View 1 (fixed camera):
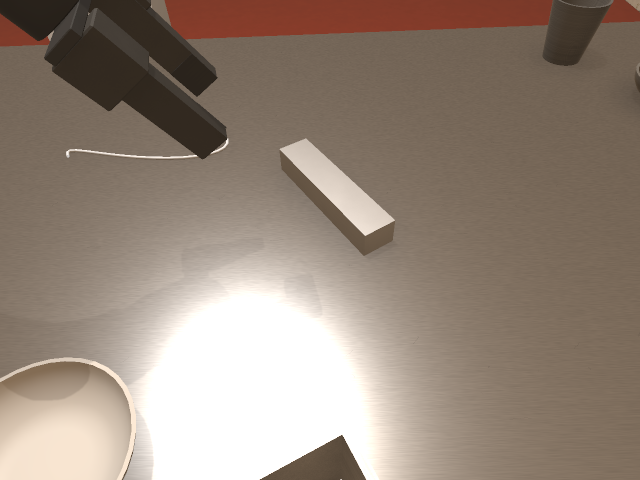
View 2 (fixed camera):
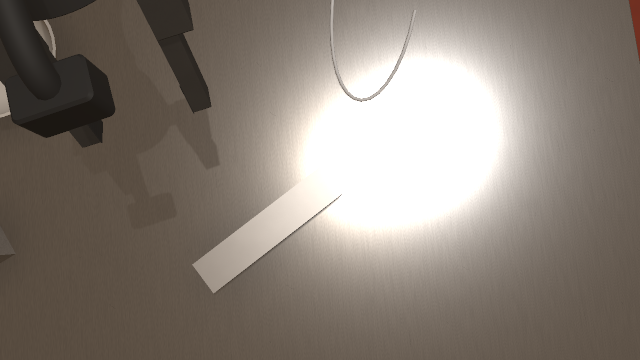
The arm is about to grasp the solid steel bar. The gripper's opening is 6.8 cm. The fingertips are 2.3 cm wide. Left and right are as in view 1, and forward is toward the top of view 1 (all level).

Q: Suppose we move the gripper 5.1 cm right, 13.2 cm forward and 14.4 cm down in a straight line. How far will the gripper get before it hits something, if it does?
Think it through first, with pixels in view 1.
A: Path of the gripper's tip: [210, 111] to [299, 157]
Height above the table: 15.6 cm to 1.3 cm
After 18.2 cm, a finger hits the solid steel bar at [302, 172].
Answer: About 18.2 cm
